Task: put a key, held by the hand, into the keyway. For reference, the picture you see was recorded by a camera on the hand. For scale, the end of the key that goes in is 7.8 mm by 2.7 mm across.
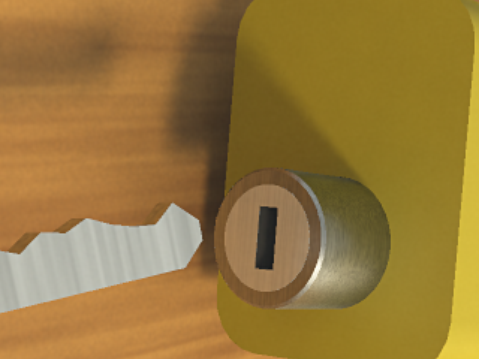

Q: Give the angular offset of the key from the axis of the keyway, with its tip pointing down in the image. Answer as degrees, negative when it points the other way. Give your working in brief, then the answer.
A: Tip at [193, 230]
20 mm back along its center line: [31, 265]
If it were straight, that would be at [44, 219]
The difference has a component of 47.1 px down in the image
At about 9.63 px/mm, that's 47.1 / 9.63 = 4.9 mm
Its tail end leans asin(4.9 / 20) = 14° that way, so its tip points up in the image
Answer: -14
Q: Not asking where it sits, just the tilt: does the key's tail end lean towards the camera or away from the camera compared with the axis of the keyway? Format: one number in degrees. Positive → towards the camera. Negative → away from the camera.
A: -7
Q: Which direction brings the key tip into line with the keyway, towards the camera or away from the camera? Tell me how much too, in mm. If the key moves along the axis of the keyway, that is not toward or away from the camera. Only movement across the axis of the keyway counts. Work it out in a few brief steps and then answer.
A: Tip at [193, 230], keyway at [266, 238]
Gap along the axis ≈ 13.2 mm
Pushed straight in, it lands at [272, 235]
Its miss has a component of 5.8 px towards the camera
Scale that way ≈ 6.2 px/mm
Offset = 5.8 / 6.2 = 0.9 mm
Answer: Away, 0.9 mm
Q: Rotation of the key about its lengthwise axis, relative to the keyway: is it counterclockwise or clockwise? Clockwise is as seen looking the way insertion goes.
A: Counterclockwise
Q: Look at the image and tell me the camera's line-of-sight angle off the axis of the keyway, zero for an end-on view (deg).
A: 42°
